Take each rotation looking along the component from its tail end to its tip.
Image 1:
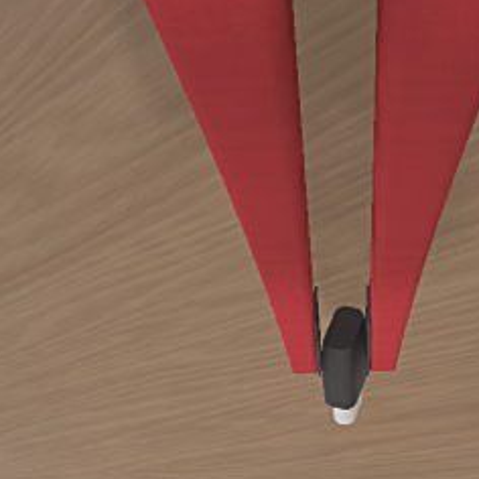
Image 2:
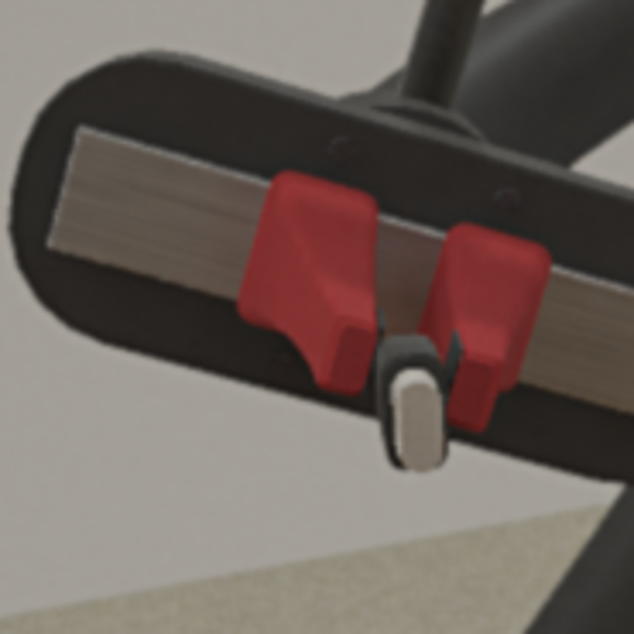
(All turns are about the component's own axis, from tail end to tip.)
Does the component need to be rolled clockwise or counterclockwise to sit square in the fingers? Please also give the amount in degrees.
counterclockwise, 19°
